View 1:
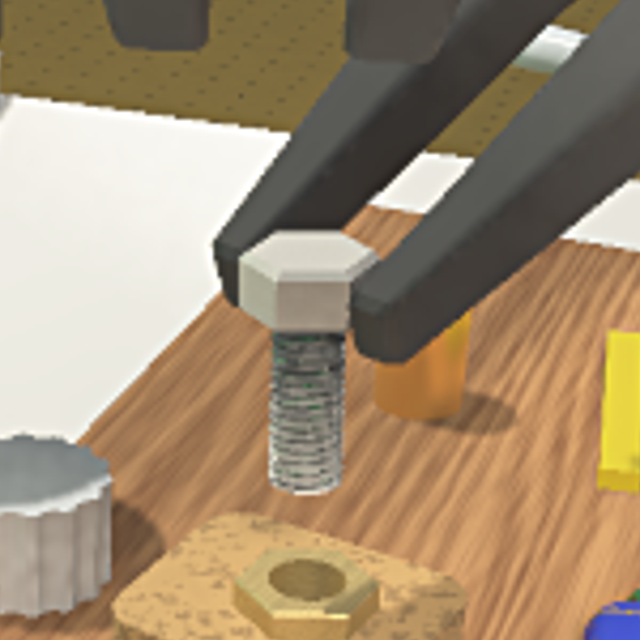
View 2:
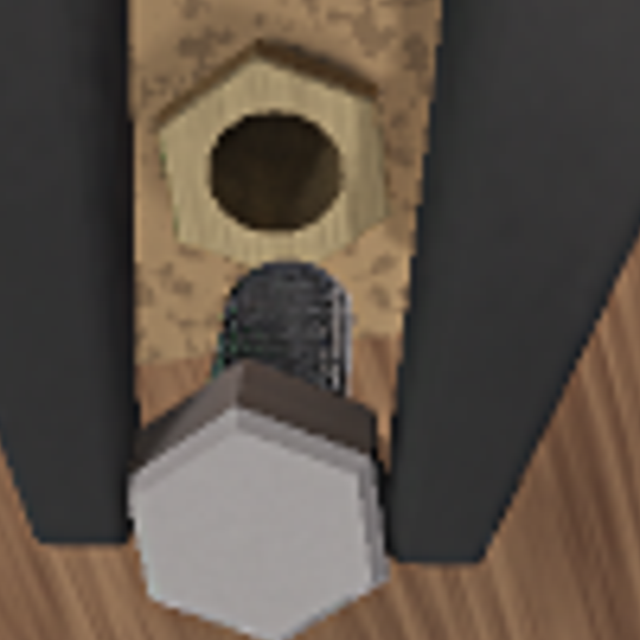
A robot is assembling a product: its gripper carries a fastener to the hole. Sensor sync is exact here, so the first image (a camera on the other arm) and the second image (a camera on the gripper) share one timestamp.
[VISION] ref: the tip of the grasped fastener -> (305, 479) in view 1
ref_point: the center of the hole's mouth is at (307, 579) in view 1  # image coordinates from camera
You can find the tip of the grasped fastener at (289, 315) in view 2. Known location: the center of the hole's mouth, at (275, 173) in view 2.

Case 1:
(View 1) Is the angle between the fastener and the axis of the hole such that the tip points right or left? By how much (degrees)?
right, 3 degrees

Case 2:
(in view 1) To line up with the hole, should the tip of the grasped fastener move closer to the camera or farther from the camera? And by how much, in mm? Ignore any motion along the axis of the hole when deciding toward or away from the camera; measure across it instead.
farther, 4.4 mm

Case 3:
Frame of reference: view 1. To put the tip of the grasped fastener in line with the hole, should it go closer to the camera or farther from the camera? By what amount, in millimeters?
farther, 4.4 mm
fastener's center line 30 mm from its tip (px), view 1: (310, 268)
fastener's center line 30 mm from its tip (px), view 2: (259, 518)
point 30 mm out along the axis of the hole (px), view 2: (267, 331)
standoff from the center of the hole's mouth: 18.2 mm
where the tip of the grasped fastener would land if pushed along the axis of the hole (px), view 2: (292, 221)
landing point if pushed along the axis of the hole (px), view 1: (297, 595)

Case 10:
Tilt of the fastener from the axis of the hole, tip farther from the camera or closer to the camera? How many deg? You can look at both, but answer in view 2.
closer, 1 degree

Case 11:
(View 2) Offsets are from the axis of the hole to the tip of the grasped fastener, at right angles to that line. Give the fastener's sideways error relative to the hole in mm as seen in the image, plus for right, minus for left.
+1.5 mm
